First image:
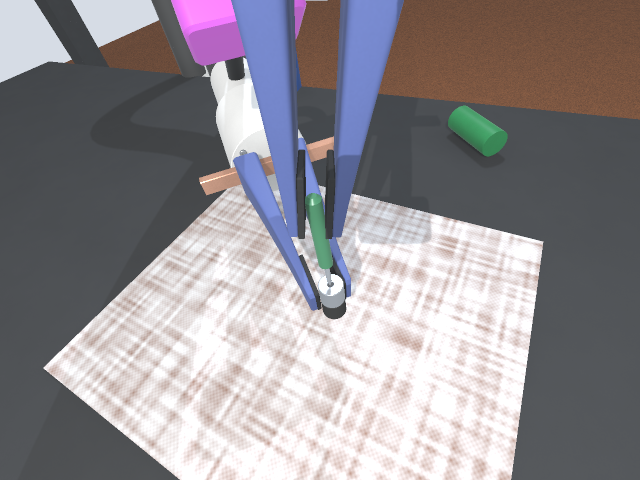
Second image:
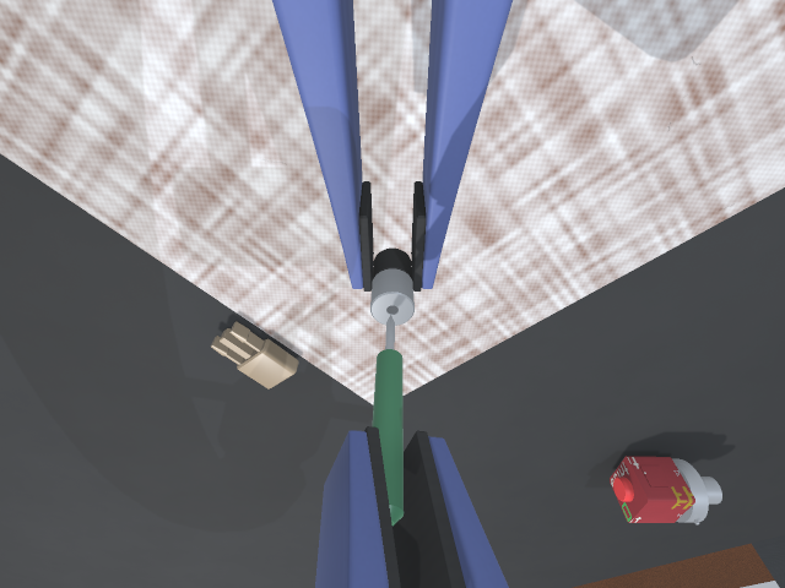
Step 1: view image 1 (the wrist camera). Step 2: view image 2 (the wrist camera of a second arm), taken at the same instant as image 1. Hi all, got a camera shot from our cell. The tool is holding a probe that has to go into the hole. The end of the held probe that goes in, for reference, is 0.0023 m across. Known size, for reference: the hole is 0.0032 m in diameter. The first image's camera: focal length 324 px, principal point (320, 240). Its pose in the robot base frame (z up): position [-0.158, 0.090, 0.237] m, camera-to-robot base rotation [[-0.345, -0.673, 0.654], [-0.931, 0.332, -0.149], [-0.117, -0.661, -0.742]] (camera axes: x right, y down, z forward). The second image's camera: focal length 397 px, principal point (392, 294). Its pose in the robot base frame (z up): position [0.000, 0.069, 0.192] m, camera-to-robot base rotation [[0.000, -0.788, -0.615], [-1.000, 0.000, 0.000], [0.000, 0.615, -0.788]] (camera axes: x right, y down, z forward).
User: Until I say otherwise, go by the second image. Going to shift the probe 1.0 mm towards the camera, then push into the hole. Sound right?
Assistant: Yes. It's already straight, so go ahead.
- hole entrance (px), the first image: (330, 284)
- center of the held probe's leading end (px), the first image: (330, 285)
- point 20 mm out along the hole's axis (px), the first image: (326, 258)
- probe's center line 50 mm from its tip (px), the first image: (314, 206)
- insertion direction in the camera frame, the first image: [0.12, 0.66, 0.74]
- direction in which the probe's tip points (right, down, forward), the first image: [0.14, 0.67, 0.73]
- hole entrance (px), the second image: (392, 310)
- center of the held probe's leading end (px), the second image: (390, 315)
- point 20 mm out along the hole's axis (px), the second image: (392, 363)
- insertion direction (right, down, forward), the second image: [0.00, -0.62, 0.79]
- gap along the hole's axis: 1.1 mm
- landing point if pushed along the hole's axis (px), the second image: (390, 312)
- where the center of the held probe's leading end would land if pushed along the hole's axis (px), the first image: (330, 286)
